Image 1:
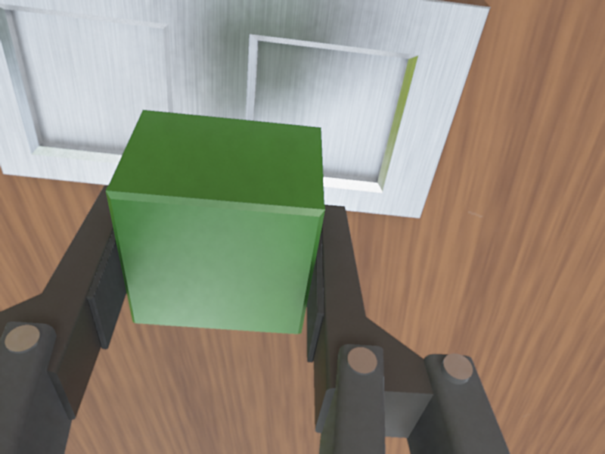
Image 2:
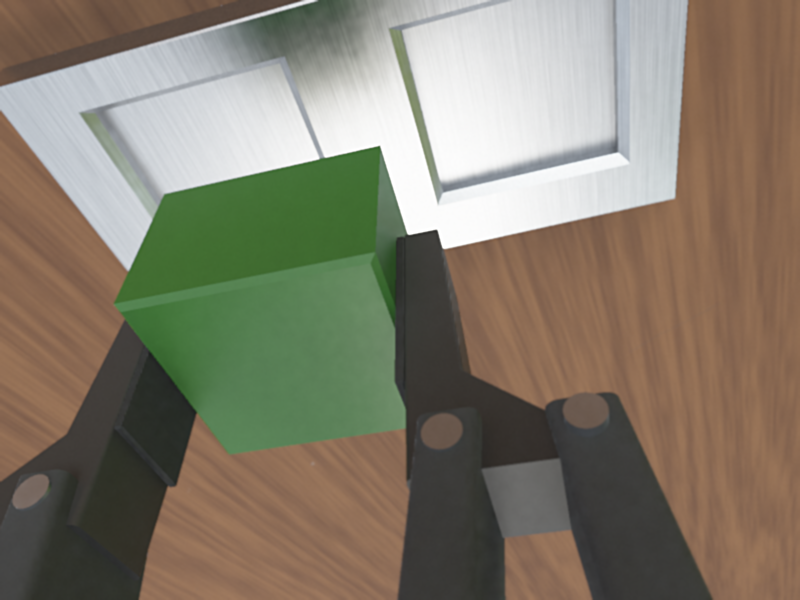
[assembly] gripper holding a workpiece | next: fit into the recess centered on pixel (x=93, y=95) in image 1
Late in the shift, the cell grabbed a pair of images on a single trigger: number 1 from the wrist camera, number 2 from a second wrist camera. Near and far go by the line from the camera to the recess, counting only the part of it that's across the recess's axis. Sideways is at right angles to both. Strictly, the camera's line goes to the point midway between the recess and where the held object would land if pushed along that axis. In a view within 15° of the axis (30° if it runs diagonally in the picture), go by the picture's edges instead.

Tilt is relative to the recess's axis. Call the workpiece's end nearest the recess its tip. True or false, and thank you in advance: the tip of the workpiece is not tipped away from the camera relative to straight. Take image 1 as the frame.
True

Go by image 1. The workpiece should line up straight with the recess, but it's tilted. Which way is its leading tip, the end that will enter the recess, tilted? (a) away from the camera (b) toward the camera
b

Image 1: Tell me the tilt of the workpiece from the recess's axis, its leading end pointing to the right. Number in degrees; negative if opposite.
-3.3

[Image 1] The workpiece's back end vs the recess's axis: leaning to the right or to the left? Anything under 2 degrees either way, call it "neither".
right

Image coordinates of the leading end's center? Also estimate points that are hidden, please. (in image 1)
[232, 185]

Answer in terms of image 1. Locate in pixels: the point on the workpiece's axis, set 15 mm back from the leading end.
[224, 228]

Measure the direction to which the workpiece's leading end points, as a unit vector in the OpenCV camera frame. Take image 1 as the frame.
[0.00, -0.69, 0.73]

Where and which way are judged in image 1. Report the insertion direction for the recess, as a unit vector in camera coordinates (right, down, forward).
[0.03, -0.63, 0.77]

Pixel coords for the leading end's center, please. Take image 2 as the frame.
[309, 253]

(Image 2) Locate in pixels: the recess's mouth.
[520, 101]

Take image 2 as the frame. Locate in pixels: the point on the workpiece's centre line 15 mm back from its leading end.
[299, 311]

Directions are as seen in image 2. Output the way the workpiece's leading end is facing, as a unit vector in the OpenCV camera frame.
[0.00, -0.69, 0.73]

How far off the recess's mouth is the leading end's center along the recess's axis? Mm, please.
34 mm

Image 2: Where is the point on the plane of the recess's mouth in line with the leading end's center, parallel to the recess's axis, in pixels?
[317, 145]

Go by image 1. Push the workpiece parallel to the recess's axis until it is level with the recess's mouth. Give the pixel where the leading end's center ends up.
[248, 117]

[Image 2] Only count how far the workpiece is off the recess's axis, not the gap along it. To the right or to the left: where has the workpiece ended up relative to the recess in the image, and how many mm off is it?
To the left, 44 mm
